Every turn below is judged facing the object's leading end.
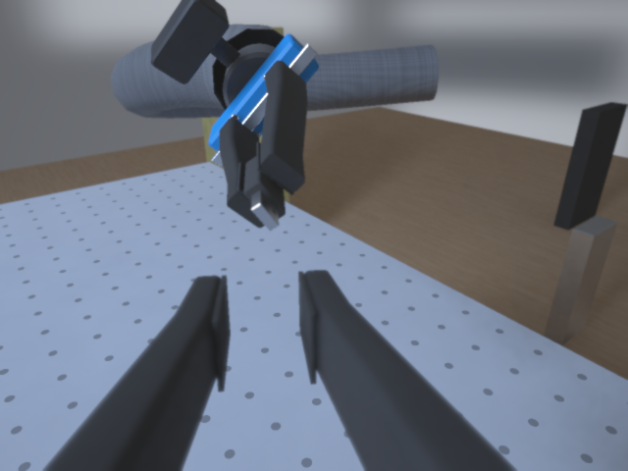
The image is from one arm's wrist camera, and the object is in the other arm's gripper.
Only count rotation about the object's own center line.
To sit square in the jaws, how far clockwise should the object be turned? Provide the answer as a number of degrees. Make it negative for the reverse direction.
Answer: -14
